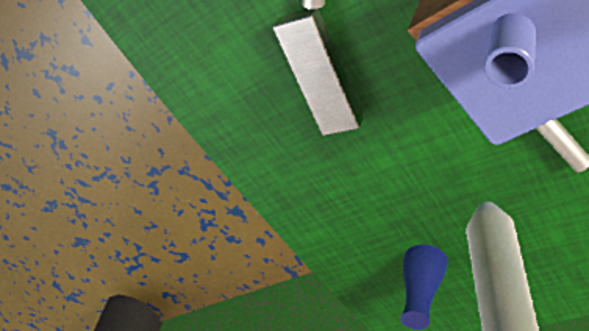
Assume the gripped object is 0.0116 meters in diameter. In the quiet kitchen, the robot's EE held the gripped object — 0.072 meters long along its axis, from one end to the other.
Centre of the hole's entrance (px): (509, 68)
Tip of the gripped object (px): (486, 209)
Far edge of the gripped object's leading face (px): (485, 217)
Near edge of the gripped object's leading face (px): (487, 201)
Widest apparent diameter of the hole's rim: 39 px
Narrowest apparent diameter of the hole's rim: 33 px
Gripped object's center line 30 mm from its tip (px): (504, 301)
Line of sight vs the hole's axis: 31°
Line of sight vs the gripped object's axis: 43°
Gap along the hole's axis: 76.8 mm
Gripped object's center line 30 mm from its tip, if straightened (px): (476, 303)
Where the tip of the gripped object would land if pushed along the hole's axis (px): (505, 54)
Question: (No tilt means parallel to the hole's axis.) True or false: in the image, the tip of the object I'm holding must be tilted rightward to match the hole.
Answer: True
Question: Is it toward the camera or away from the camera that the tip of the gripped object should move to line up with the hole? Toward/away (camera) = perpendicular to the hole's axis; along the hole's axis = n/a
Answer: Away
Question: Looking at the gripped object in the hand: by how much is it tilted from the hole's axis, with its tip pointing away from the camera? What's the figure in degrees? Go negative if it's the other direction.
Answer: +2
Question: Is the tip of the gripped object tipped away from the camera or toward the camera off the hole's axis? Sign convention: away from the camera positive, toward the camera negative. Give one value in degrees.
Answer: +2
